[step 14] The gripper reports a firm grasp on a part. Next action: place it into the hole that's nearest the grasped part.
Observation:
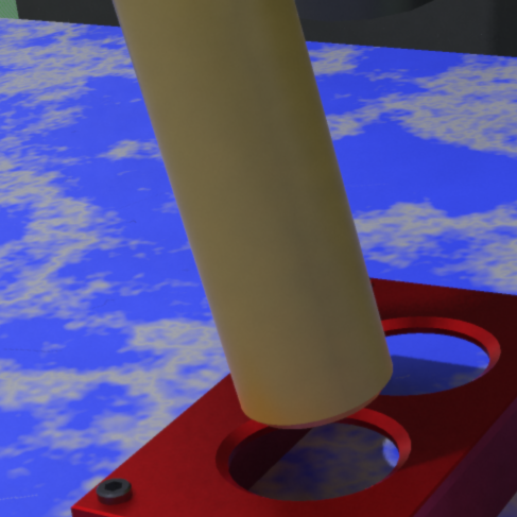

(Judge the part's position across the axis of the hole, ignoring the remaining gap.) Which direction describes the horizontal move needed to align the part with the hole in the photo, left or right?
Left
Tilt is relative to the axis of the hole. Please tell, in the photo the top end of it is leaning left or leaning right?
left
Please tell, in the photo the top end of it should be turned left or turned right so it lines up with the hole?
right
